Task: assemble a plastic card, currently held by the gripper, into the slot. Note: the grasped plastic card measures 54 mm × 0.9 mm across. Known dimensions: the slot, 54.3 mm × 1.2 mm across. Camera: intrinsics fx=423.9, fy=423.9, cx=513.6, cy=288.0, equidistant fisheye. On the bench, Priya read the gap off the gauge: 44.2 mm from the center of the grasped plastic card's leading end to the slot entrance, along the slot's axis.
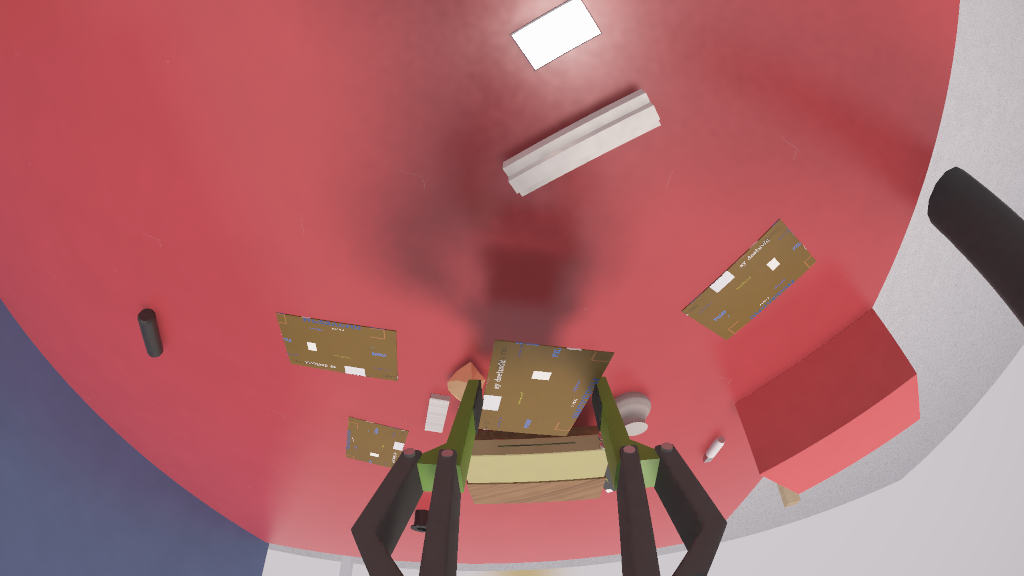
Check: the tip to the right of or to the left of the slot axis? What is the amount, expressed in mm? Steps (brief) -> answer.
Tip at (522,432), slot at (536,444)
Gap along the axis ≈ 44.2 mm
Pushed straight in, it lands at (524,464)
Its miss has a component of 13.1 px to the left
Scale that way ≈ 1.45 px/mm
Offset = 13.1 / 1.45 = 9.0 mm
Answer: 9.0 mm left

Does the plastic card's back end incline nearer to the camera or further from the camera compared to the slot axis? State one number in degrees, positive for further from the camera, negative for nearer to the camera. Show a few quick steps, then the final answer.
Tip at (522,432)
50 mm back along its center line: (539,389)
If it were straight, that would be at (518,383)
The difference has a component of 6.3 px nearer to the camera
At about 1.59 px/mm, that's 6.3 / 1.59 = 4.0 mm
Its back end leans asin(4.0 / 50) = 5° that way, so its tip points further from the camera
Answer: -5

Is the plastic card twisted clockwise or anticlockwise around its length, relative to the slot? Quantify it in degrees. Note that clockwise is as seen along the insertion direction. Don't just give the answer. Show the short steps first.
Across its tip, its midline runs from (479,428) to (563,435)
Matched to the slot, that would run from (479,429) to (563,434)
So it's rolled about 2° clockwise
Answer: 2 deg clockwise

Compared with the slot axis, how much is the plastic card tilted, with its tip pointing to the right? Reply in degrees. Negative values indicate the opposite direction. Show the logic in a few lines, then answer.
Tip at (522,432)
50 mm back along its center line: (539,389)
If it were straight, that would be at (518,383)
The difference has a component of 20.9 px to the right
At about 1.99 px/mm, that's 20.9 / 1.99 = 10.5 mm
Its back end leans asin(10.5 / 50) = 12° that way, so its tip points to the left
Answer: -12

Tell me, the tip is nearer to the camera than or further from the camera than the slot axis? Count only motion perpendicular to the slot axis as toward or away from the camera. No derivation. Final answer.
Nearer

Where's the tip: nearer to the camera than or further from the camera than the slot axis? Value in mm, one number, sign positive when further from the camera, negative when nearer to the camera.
-15.0

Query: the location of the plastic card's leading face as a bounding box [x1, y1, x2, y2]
[479, 427, 563, 436]

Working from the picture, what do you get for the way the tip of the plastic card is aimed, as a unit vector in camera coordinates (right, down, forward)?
[-0.16, 0.70, 0.69]

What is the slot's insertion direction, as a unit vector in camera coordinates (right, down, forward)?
[0.05, 0.76, 0.65]

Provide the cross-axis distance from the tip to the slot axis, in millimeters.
17.5
